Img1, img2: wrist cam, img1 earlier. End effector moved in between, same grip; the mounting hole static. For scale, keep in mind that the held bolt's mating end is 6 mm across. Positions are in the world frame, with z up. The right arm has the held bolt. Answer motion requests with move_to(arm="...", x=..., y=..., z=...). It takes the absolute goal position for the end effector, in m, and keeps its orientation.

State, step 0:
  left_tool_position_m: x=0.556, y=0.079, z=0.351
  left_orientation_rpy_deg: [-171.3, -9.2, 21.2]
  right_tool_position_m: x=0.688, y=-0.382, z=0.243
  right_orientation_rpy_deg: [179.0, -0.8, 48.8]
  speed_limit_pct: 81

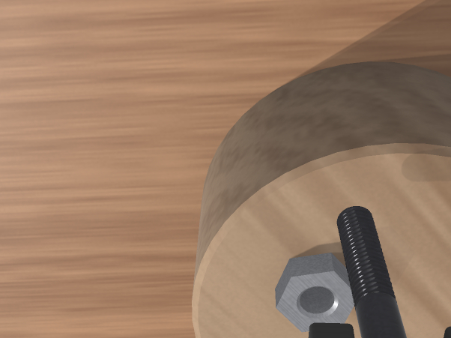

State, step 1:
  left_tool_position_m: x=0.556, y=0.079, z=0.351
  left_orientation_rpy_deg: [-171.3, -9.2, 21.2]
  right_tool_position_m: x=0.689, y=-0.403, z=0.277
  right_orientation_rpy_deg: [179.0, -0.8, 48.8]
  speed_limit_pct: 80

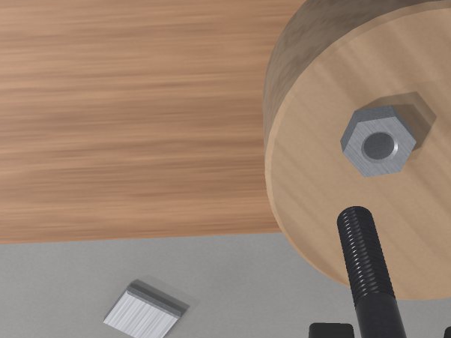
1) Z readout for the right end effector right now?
0.277
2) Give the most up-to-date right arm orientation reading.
[179.0, -0.8, 48.8]
